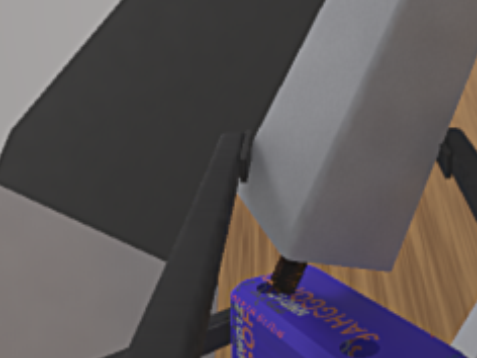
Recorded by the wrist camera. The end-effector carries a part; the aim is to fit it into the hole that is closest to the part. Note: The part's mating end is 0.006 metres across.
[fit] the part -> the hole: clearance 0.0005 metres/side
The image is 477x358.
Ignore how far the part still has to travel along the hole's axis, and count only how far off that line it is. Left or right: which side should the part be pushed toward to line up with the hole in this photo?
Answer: left
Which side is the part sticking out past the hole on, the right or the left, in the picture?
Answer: right
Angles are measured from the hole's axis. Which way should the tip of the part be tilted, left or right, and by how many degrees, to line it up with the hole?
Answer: Right, 25 degrees
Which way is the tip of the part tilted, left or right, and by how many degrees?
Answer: Left, 25 degrees
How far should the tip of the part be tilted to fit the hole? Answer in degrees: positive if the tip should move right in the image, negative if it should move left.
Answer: +25°
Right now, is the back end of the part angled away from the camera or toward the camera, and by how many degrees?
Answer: Toward the camera, 8 degrees
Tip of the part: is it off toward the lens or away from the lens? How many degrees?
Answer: Away from the lens, 8°
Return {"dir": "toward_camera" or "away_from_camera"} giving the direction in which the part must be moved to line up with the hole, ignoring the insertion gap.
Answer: {"dir": "away_from_camera"}
